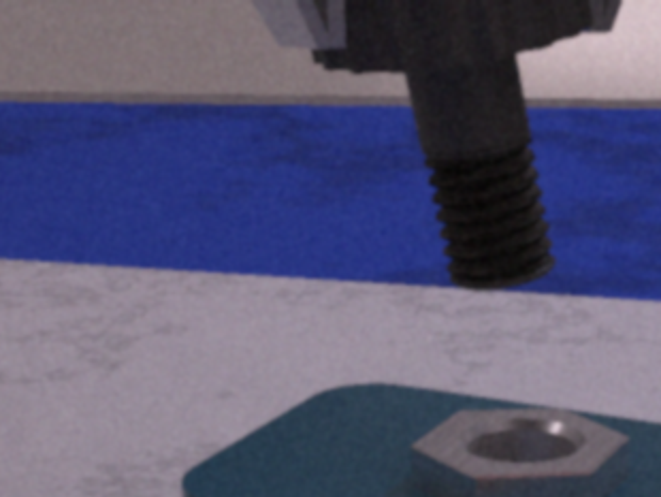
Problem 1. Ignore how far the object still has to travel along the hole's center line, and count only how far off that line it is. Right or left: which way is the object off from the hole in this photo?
It's off to the left.

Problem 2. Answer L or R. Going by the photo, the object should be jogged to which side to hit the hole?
R

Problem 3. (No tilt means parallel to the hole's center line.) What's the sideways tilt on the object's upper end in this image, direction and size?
Left, 10°

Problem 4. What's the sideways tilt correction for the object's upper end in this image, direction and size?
Right, 10°

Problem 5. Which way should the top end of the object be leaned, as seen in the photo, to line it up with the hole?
Right

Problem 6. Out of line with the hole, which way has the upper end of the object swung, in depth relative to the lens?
Toward the lens

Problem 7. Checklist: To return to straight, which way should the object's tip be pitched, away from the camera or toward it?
The tip should be pitched 2° toward the camera.
